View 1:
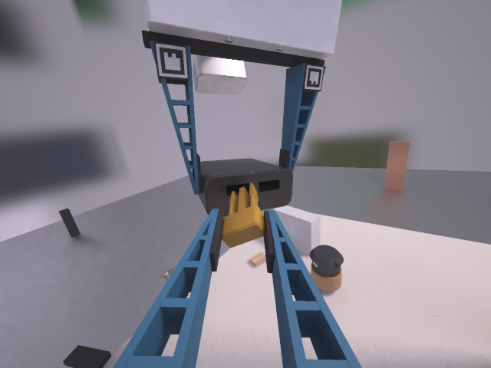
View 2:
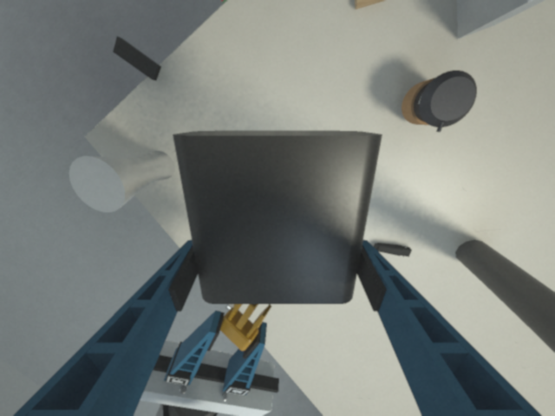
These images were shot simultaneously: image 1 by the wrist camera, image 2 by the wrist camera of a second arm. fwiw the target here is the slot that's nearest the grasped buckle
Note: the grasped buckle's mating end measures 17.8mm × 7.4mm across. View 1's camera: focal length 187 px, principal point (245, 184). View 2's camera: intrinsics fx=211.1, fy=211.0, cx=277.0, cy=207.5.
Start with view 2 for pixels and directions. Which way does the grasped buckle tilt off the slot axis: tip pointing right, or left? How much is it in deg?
20 deg right
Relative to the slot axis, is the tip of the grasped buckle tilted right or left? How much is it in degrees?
20 deg right
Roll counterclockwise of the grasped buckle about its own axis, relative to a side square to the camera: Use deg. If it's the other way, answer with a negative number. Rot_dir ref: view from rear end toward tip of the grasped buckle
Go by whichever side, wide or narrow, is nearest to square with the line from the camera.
+5
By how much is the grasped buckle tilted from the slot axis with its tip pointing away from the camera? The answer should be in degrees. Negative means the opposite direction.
-18
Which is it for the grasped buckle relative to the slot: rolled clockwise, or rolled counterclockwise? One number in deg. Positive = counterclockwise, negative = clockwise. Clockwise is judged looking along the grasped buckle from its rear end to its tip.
+29
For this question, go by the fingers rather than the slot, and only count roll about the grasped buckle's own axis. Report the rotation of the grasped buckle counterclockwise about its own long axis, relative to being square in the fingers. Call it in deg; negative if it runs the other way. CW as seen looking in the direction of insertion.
+29
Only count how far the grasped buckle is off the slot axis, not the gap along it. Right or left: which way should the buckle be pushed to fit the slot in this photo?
It should be pushed to the left.
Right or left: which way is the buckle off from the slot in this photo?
It's off to the right.
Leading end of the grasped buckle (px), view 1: (244, 191)
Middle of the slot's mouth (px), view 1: (238, 189)
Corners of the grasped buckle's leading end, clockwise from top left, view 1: (231, 191), (252, 182), (256, 190), (236, 199)
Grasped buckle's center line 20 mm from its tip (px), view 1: (243, 208)
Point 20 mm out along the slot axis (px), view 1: (249, 197)
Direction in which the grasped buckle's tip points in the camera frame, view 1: [0.01, -0.49, 0.87]
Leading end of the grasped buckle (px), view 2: (256, 300)
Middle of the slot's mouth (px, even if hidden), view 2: (253, 287)
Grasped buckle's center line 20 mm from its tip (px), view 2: (245, 317)
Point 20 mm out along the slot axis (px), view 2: (255, 315)
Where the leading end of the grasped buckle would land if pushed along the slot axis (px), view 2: (255, 288)
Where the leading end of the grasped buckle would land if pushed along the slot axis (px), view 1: (240, 188)
